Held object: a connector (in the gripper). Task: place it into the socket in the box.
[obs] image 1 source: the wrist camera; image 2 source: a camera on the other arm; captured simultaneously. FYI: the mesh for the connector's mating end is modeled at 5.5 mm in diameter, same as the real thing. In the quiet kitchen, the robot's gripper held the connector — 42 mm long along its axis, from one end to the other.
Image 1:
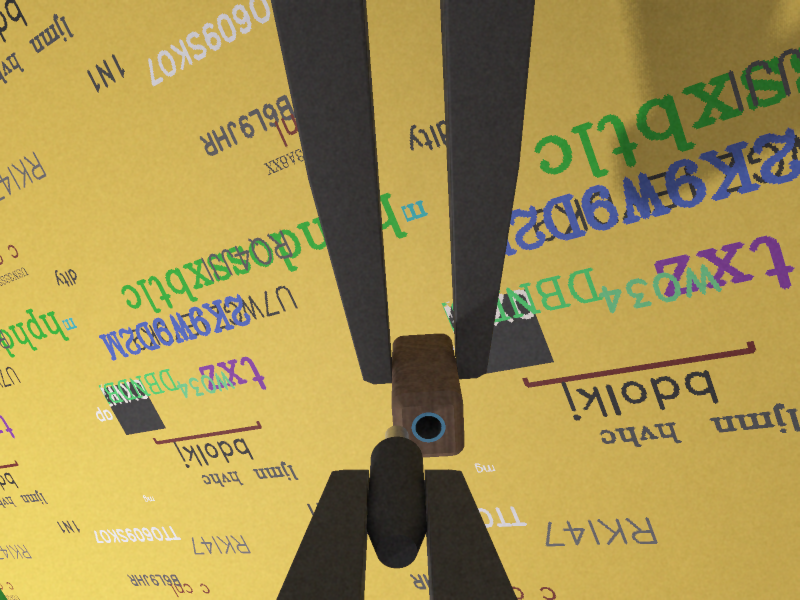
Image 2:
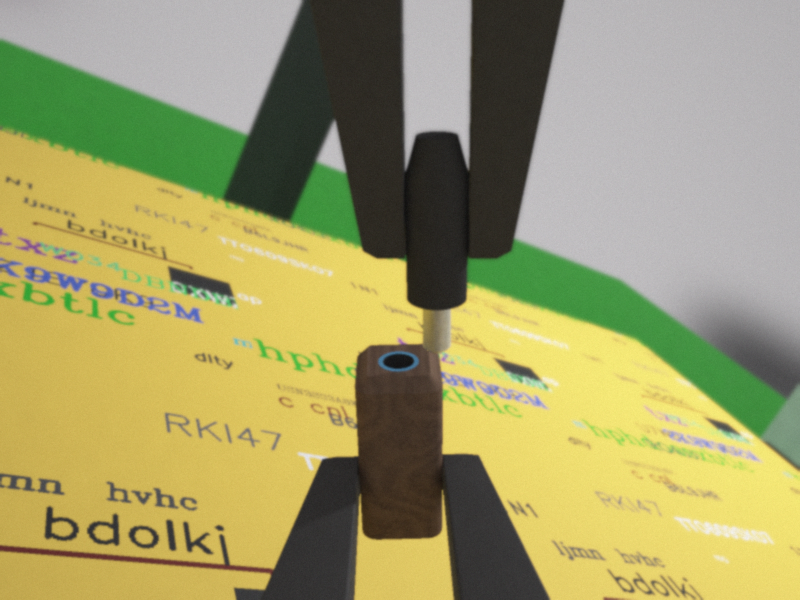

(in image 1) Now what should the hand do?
Move the connector 7.6 mm right. Then slide it straight in.
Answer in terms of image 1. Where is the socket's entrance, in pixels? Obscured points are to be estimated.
(428, 427)
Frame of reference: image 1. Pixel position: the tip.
(396, 434)
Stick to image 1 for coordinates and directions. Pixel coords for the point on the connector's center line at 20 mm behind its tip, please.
(396, 482)
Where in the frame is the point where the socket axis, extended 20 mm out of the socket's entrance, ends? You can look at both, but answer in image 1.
(432, 474)
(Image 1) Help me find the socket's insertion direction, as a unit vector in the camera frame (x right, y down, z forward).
[0.00, -0.34, 0.94]
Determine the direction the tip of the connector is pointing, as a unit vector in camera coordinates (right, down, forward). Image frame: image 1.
[0.00, -0.34, 0.94]
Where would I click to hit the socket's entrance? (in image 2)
(398, 361)
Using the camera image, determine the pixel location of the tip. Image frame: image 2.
(436, 348)
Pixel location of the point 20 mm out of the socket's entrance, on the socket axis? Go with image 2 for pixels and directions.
(396, 267)
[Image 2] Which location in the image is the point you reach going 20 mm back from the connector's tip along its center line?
(436, 253)
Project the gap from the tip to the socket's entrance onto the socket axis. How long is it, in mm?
2.8 mm
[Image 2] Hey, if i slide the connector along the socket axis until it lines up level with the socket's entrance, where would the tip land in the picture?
(436, 361)
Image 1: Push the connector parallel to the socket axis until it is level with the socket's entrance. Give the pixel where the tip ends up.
(396, 428)
